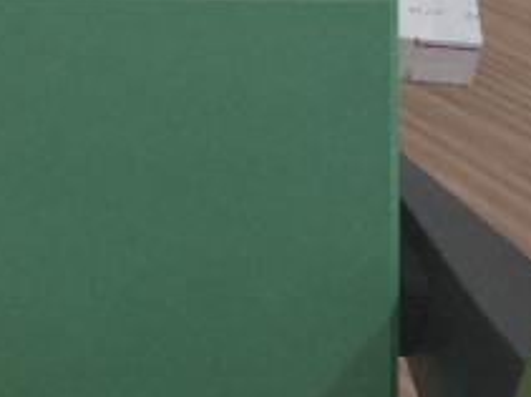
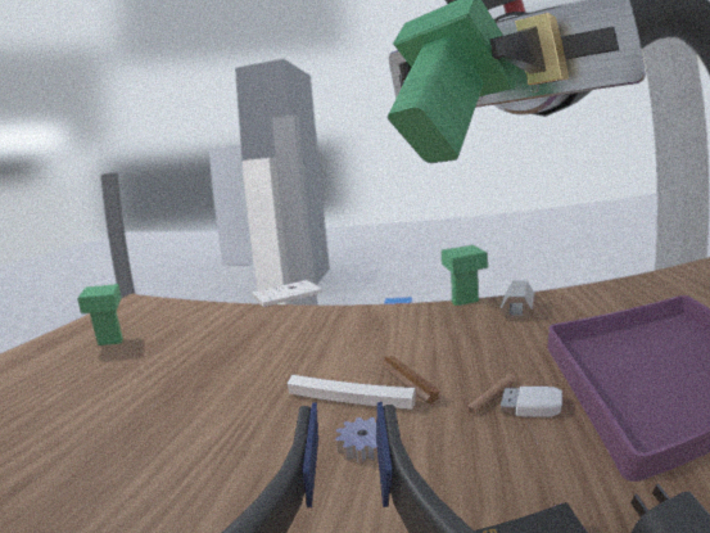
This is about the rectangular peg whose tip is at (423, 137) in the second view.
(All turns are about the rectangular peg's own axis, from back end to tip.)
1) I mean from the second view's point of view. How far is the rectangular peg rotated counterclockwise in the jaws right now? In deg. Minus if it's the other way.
4
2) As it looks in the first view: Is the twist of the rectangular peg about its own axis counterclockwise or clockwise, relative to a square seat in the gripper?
clockwise
